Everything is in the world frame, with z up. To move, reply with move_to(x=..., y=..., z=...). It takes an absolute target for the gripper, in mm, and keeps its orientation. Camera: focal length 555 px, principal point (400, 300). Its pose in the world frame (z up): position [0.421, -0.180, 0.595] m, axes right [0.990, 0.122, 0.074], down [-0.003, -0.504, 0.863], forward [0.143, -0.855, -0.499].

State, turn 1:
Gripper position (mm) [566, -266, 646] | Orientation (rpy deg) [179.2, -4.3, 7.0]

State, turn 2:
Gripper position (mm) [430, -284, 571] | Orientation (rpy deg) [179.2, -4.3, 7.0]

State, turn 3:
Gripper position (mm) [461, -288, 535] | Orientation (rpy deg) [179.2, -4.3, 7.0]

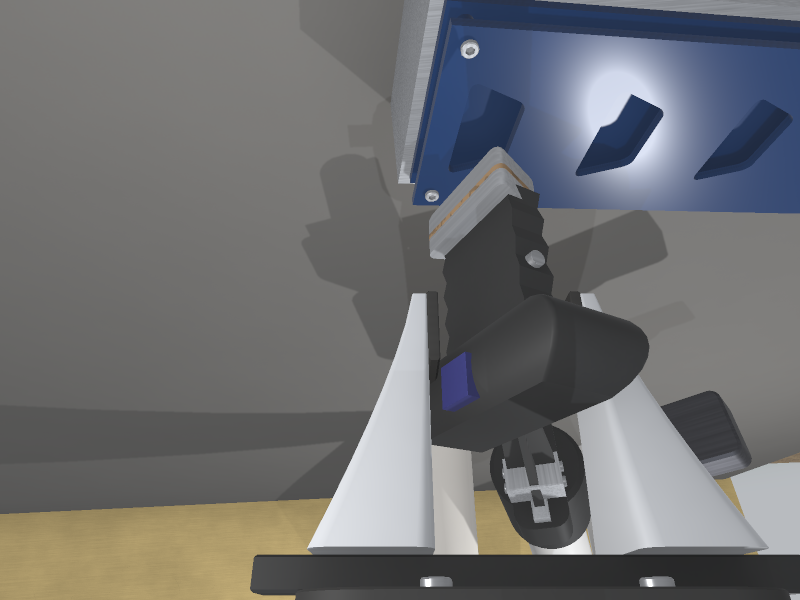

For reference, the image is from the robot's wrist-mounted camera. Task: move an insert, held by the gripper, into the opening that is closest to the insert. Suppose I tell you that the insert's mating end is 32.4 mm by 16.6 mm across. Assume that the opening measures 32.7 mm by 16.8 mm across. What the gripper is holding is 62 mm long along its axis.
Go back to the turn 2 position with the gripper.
move_to(x=430, y=-284, z=571)
